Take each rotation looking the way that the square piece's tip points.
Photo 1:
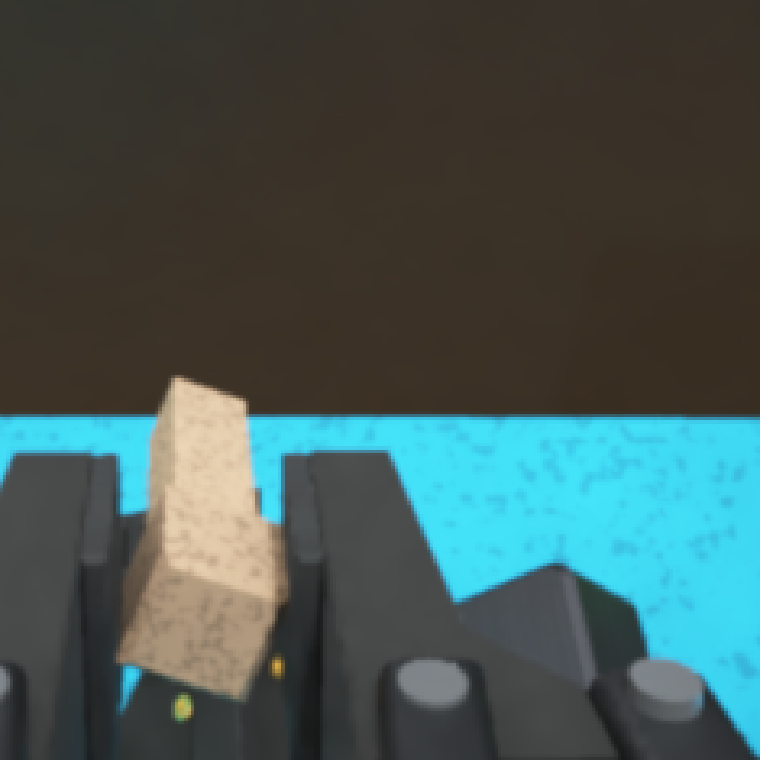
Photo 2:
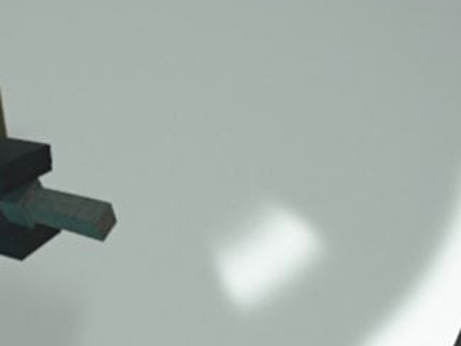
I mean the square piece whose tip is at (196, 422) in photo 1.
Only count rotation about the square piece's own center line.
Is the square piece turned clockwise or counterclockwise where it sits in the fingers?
clockwise
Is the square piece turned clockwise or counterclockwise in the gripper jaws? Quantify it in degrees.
clockwise, 22 degrees
